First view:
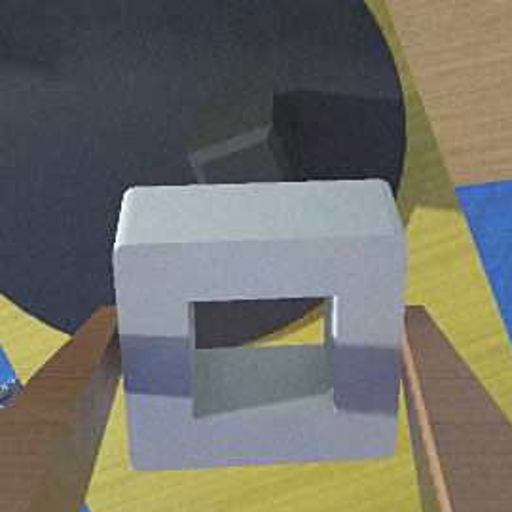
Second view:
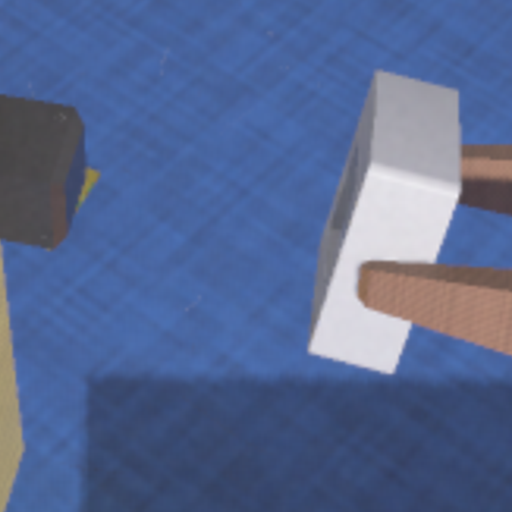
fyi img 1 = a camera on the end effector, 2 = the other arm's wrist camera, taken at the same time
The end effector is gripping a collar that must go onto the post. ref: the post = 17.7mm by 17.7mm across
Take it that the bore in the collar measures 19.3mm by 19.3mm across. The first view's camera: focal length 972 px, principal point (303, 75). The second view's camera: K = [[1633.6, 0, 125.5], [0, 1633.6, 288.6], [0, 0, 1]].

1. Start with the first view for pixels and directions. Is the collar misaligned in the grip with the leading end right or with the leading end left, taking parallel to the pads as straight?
Left
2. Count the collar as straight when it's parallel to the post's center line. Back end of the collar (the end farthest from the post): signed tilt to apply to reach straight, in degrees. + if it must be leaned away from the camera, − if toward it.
-7°
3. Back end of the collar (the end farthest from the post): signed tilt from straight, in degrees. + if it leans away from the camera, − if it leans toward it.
7°
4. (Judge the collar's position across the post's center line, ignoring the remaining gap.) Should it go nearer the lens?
No
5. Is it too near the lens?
Yes
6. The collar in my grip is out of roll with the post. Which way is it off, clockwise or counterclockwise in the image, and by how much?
Clockwise, by 21°.
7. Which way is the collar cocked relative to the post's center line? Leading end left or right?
Left
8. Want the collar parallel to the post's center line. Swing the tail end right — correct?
No
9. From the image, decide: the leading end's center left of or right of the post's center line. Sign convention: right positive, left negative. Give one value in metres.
0.0036
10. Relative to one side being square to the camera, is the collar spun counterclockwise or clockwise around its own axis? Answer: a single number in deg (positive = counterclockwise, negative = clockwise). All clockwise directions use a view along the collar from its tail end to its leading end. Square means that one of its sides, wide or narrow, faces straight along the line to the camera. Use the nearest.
-2
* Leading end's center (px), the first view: (259, 293)
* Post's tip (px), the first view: (246, 183)
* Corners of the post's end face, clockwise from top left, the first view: (199, 164), (266, 140), (292, 202), (226, 226)
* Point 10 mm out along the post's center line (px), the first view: (244, 204)
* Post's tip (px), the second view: (75, 180)
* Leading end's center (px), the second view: (342, 208)
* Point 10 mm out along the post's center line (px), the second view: (132, 190)
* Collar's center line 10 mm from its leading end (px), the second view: (399, 223)
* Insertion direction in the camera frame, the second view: [-0.97, -0.18, 0.14]
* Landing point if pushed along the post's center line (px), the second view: (81, 163)
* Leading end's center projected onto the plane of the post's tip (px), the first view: (265, 176)
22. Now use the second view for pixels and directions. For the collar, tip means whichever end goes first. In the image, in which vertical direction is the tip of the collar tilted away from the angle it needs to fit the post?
Up
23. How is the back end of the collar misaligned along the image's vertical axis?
Tilted down
